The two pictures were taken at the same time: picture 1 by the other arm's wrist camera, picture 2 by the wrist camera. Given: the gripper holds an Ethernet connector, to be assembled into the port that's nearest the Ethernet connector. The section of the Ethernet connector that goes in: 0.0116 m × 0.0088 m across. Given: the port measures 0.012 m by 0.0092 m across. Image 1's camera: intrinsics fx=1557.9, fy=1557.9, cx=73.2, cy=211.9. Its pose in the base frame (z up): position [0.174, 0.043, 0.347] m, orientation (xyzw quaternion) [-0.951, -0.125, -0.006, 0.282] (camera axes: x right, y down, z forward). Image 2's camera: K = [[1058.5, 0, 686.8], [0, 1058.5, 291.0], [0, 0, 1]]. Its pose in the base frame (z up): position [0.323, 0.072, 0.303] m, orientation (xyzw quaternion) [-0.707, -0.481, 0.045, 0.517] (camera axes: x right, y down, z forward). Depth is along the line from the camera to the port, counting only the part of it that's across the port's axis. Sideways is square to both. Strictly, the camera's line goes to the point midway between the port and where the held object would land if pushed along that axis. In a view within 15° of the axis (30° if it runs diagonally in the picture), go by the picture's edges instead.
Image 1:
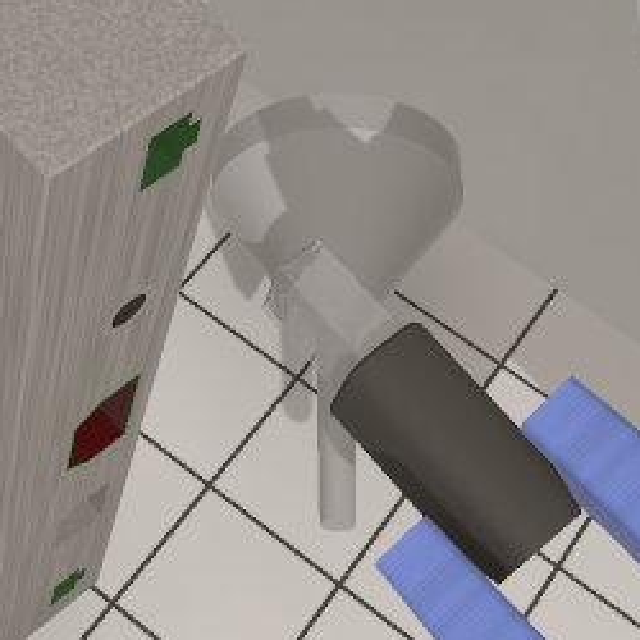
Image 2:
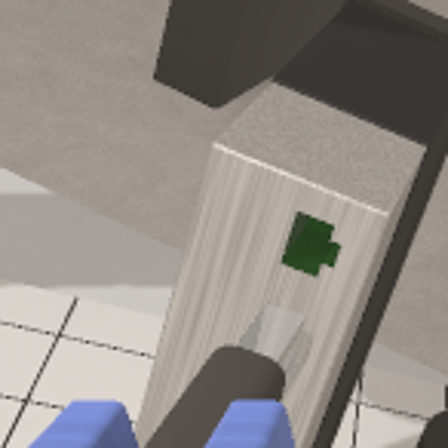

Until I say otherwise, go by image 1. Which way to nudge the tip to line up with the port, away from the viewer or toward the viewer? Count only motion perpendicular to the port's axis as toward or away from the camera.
toward

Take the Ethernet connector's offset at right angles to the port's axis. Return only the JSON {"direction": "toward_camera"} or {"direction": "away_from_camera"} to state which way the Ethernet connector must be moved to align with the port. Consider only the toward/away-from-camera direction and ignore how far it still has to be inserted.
{"direction": "toward_camera"}

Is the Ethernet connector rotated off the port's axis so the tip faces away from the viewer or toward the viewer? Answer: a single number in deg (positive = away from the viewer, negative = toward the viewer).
-1.4

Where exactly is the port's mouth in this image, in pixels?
(165, 152)

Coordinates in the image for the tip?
(288, 274)

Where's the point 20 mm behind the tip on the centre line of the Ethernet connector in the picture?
(400, 396)

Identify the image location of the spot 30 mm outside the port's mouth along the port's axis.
(336, 322)

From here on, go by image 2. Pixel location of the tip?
(280, 334)

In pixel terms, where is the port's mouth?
(307, 244)

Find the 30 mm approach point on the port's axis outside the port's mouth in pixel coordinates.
(248, 334)

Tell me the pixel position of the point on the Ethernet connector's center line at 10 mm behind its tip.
(257, 369)

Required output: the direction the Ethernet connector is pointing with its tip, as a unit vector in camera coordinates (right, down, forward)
[0.04, -0.53, 0.84]

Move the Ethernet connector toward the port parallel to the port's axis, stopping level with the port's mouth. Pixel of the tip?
(316, 274)

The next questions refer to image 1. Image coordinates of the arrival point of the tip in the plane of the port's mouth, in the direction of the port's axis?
(178, 164)

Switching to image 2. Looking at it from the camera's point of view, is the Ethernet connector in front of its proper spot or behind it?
behind

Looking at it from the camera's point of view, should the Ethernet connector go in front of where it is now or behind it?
front

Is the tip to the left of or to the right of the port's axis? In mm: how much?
right, 4.2 mm

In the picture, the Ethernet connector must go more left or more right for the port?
More left
